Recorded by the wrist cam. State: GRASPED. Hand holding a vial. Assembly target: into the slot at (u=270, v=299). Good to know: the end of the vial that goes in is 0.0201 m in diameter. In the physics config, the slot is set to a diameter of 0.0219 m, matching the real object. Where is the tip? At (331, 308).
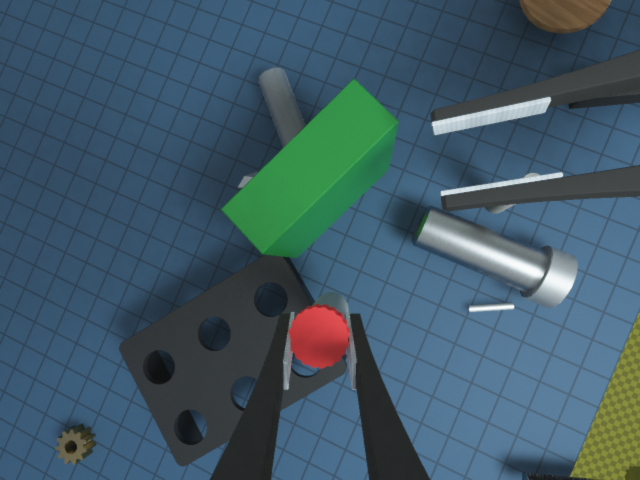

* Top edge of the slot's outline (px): (270, 282)
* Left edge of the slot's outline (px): (253, 299)
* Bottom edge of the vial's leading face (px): (331, 324)
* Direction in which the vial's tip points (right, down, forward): [0.10, 0.01, 0.99]
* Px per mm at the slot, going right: 1.5

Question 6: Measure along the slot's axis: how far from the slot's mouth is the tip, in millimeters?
Hard to tell when looking along the axis: about 0 to 23 mm. A side view would settle it.
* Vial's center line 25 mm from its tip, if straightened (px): (327, 313)
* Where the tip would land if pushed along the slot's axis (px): (333, 306)
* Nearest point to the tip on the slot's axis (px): (265, 301)

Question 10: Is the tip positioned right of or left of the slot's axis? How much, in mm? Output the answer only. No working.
39.7 mm right

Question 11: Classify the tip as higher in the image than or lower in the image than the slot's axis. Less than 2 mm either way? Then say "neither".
Lower

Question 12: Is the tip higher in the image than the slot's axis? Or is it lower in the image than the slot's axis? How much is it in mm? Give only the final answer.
3.9 mm lower

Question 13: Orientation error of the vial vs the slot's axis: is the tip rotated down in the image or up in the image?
Up

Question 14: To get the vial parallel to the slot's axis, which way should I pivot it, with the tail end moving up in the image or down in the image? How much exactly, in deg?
3° up
